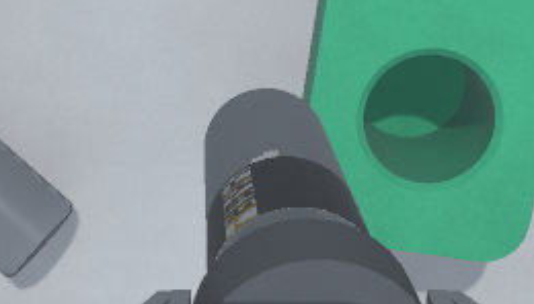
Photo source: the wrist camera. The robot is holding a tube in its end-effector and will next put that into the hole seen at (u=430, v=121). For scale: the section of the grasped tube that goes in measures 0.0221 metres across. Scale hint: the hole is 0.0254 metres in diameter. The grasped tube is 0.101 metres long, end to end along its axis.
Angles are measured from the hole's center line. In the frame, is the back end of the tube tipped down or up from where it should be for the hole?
down
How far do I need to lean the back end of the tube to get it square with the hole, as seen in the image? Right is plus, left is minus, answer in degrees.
-4°
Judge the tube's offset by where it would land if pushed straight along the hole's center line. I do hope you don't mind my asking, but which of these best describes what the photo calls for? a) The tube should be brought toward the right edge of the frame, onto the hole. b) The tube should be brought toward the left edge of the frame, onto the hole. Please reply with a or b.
a
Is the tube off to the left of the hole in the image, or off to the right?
It's off to the left.
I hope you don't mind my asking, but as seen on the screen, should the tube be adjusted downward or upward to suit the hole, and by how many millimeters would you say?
Upward, 1.8 mm
